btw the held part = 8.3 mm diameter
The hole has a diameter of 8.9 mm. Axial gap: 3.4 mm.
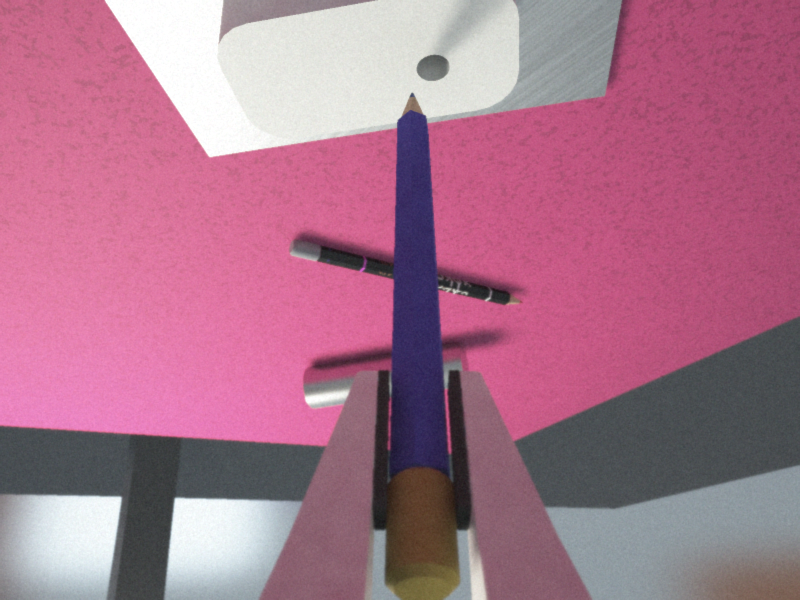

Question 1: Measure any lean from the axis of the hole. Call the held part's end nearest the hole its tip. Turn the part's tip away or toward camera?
toward

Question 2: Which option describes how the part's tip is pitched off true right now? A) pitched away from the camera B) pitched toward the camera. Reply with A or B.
A

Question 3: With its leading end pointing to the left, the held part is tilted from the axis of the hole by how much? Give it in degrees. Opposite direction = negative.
-1

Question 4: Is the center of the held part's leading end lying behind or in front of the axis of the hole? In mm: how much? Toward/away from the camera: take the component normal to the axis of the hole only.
behind, 5 mm

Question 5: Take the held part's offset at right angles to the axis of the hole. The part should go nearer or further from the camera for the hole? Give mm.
Nearer, 5 mm.

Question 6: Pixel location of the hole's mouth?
x=433, y=68

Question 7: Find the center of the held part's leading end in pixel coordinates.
x=412, y=93

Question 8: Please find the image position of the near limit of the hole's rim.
x=432, y=54

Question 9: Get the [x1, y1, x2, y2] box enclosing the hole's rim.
[416, 54, 449, 81]

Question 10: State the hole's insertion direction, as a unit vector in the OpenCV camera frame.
[-0.06, -0.89, 0.45]

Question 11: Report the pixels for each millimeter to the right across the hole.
3.8

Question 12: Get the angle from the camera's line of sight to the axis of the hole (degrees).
43°

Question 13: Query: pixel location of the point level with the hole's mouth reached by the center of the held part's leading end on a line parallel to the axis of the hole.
x=411, y=84
